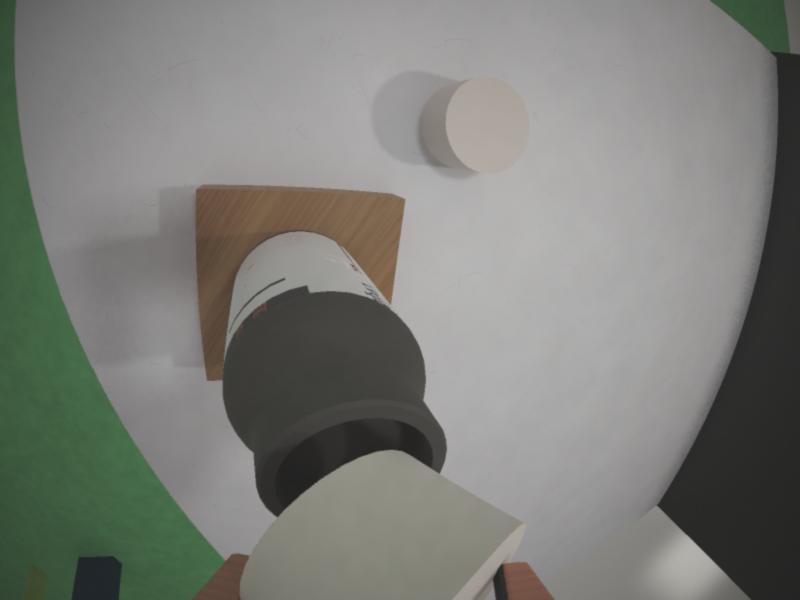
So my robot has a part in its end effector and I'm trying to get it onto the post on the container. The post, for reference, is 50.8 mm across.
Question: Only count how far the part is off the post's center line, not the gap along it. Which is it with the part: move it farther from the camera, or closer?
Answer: Move it closer to the camera, 4.7 mm.
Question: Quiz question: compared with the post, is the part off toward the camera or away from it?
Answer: Away from it
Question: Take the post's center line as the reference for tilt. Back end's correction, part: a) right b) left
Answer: b
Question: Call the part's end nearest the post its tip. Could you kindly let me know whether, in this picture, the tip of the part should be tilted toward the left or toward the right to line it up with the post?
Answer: The tip should be tilted toward the right.
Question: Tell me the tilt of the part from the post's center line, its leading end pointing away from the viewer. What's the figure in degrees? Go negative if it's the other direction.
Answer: -3
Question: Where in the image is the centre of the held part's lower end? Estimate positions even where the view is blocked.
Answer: (341, 545)
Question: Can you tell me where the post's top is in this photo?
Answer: (357, 479)
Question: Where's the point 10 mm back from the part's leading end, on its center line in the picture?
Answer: (371, 571)
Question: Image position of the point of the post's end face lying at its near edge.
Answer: (339, 411)
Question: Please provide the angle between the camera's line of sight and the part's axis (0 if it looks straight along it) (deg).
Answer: 65
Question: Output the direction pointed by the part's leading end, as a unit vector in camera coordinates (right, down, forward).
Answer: [-0.74, -0.28, 0.61]
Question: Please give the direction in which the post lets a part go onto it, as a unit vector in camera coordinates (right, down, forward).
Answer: [-0.34, -0.38, 0.86]
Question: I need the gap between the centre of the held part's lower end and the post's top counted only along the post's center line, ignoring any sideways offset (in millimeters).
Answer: 14.7
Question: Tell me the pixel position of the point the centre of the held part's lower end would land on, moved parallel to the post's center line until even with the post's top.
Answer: (327, 499)
